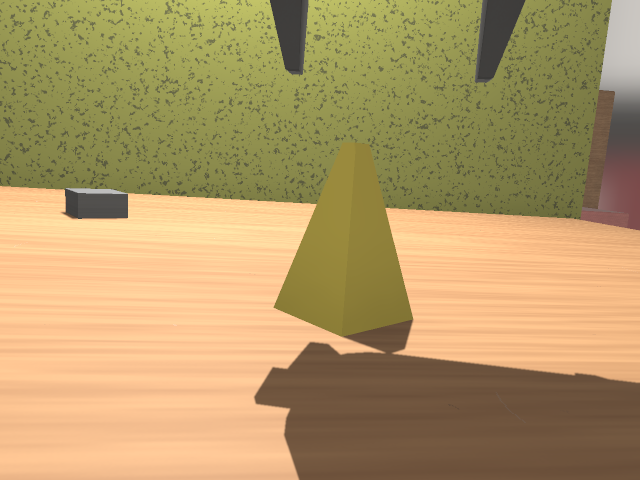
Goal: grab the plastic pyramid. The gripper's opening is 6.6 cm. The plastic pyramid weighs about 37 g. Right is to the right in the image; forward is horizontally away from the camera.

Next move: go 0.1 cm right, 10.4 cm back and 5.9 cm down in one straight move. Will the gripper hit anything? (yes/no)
no
